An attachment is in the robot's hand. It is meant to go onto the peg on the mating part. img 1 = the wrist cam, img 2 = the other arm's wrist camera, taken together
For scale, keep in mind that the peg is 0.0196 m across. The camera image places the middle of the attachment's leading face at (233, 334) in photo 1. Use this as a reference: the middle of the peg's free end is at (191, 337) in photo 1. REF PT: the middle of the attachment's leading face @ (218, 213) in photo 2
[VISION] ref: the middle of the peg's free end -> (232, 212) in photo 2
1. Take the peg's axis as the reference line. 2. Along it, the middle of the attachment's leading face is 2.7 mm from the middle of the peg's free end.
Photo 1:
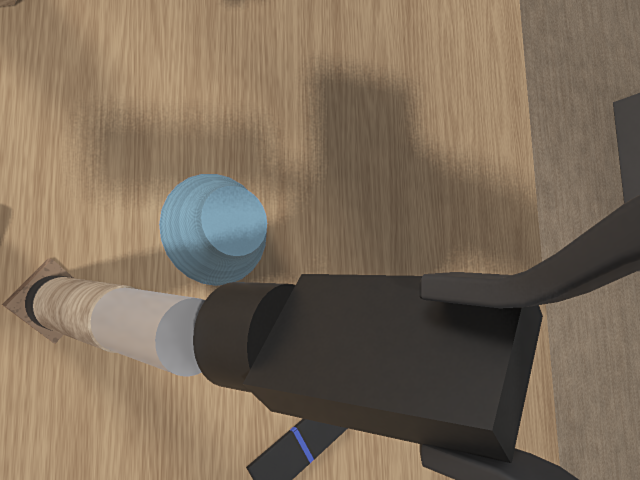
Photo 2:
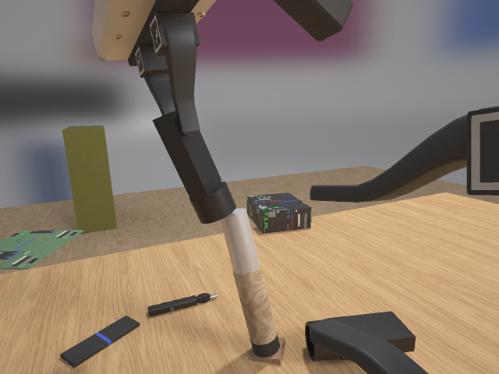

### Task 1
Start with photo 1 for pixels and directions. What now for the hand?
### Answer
Swing the attachment's back end 4° down in the image and 10° toward the camera, pivoting on its leading end. Shift the attachment 3.1 mm down in the image and 10.0 mm toward the camera. Then slide it straight on.
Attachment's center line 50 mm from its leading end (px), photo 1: (403, 353)
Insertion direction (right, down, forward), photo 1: [-0.67, 0.00, 0.74]
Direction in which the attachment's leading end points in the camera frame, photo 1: [-0.80, 0.02, 0.60]
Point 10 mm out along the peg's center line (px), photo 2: (229, 199)
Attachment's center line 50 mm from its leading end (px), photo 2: (187, 147)
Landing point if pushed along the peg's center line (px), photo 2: (219, 217)
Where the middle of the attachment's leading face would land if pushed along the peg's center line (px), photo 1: (227, 332)
